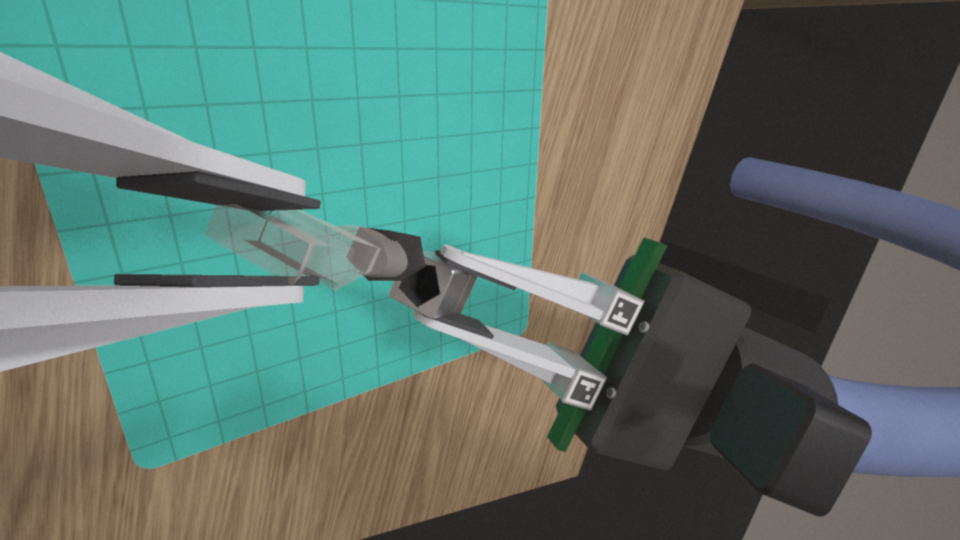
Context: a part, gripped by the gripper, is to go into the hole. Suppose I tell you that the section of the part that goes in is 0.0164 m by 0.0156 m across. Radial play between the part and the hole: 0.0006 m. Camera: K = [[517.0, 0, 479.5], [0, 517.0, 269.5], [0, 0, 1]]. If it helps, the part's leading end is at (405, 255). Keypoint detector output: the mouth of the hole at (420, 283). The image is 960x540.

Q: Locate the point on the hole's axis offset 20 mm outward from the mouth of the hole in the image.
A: (396, 283)

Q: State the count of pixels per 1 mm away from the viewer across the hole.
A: 2.4

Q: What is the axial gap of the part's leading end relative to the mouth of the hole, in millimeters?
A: 23.6 mm

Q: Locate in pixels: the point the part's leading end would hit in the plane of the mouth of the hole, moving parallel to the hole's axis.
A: (432, 258)

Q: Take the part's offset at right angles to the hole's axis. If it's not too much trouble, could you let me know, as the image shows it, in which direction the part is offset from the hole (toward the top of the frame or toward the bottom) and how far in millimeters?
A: Toward the top of the frame, 9.8 mm

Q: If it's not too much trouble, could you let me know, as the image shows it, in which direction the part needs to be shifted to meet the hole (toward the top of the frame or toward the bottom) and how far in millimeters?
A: Toward the bottom of the frame, 9.8 mm

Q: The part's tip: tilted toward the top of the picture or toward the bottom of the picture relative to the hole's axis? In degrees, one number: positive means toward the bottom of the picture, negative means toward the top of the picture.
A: 0

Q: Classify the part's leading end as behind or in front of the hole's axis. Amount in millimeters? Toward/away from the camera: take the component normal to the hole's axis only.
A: in front, 4.7 mm

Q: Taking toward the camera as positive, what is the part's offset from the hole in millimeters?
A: 4.7 mm
